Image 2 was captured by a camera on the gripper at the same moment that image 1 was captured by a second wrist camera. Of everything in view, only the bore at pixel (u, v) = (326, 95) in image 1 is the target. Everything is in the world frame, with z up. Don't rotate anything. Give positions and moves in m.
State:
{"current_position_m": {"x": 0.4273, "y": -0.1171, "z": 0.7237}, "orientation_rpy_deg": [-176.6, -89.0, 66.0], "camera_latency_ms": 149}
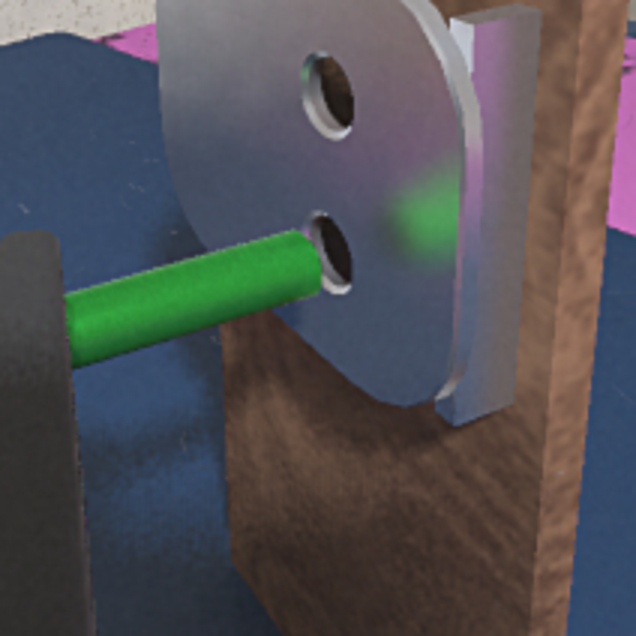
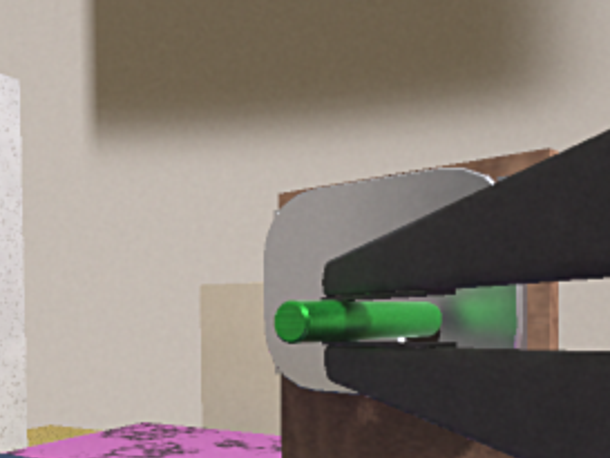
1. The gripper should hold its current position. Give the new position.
{"x": 0.4273, "y": -0.1171, "z": 0.7237}
